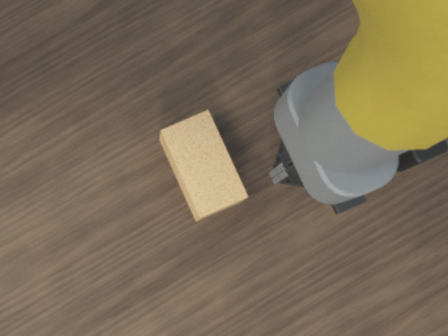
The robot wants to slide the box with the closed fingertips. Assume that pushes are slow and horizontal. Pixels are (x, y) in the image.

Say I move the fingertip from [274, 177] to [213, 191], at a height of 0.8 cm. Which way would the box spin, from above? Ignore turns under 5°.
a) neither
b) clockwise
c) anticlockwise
b
